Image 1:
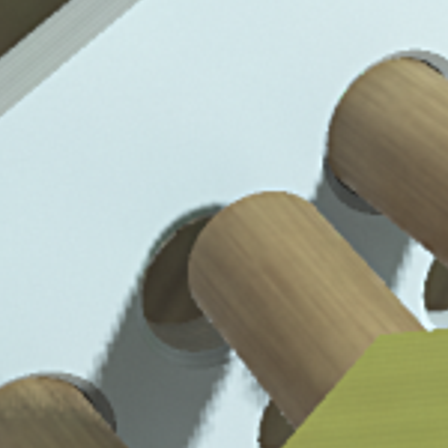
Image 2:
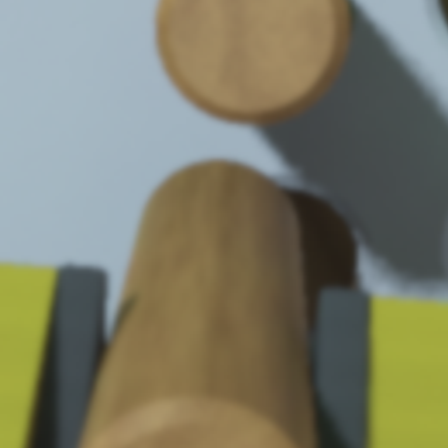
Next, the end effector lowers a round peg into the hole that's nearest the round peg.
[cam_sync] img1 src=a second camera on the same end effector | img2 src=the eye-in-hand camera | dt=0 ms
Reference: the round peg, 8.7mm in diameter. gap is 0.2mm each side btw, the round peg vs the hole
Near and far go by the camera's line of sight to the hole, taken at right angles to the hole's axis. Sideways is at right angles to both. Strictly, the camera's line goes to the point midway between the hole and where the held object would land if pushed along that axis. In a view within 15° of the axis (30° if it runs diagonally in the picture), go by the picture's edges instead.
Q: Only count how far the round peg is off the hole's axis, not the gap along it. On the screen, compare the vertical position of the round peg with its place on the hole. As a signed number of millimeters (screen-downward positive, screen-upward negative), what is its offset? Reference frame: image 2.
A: -2.4 mm
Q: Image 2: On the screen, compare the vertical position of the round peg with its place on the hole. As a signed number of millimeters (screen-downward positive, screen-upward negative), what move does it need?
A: +2.4 mm
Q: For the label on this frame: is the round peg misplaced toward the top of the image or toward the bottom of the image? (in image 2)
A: Top
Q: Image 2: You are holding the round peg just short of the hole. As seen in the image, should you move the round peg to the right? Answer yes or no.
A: Yes
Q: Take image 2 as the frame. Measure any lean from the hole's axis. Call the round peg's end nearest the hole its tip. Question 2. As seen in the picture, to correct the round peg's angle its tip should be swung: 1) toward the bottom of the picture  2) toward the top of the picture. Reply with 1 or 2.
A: 1
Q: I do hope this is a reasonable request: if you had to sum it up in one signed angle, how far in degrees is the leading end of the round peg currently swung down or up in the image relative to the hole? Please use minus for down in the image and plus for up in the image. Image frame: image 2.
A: +5°
